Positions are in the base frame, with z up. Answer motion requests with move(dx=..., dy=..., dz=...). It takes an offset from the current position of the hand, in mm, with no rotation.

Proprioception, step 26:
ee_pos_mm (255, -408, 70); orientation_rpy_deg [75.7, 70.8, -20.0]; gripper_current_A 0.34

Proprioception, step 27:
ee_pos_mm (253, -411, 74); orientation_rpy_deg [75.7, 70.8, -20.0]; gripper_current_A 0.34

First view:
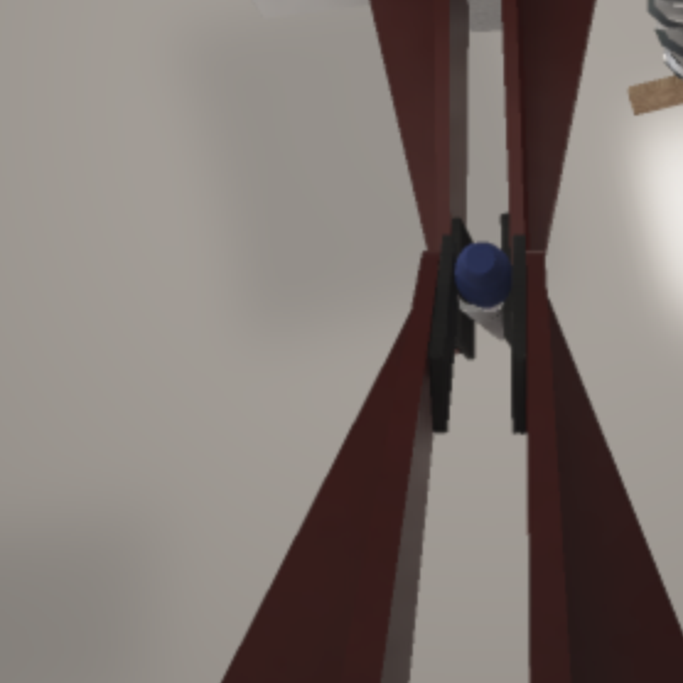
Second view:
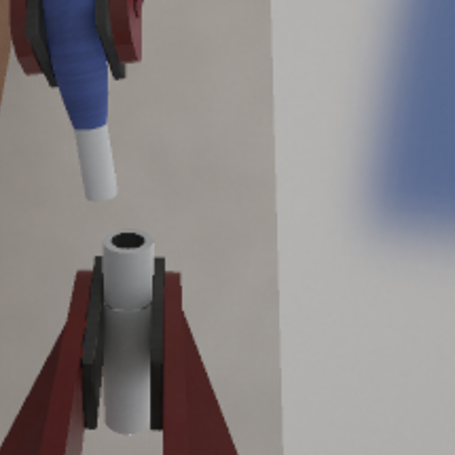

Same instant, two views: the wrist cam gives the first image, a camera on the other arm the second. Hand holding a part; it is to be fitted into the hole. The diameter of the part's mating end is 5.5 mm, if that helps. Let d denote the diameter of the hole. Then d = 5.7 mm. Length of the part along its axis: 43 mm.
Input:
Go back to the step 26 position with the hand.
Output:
move(dx=2, dy=3, dz=-4)
